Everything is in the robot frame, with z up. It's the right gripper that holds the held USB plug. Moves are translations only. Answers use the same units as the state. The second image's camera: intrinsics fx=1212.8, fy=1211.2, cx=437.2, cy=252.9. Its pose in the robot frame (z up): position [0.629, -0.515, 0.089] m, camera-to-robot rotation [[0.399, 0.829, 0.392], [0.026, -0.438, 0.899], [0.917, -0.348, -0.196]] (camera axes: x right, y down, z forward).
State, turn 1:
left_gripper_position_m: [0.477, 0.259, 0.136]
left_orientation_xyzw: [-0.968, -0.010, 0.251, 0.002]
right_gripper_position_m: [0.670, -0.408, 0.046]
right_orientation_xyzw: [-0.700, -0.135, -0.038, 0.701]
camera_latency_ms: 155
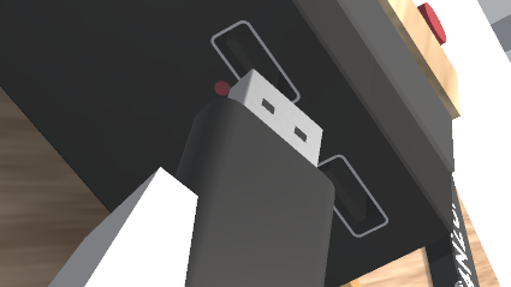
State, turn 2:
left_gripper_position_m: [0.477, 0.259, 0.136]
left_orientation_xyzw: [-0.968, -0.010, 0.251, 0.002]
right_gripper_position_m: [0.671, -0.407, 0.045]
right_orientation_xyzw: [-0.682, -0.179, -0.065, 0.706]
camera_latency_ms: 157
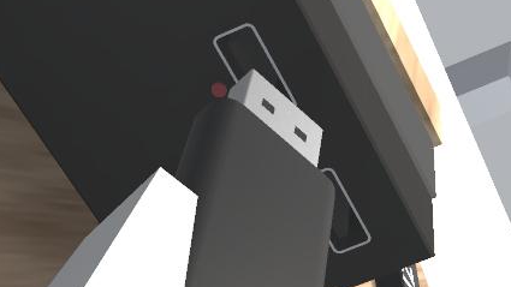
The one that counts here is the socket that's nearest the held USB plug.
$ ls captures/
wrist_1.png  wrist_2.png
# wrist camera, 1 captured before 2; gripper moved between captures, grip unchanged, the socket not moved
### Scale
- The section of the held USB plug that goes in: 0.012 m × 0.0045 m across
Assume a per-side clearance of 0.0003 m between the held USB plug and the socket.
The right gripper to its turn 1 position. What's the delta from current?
[-0.001, -0.001, 0.001]
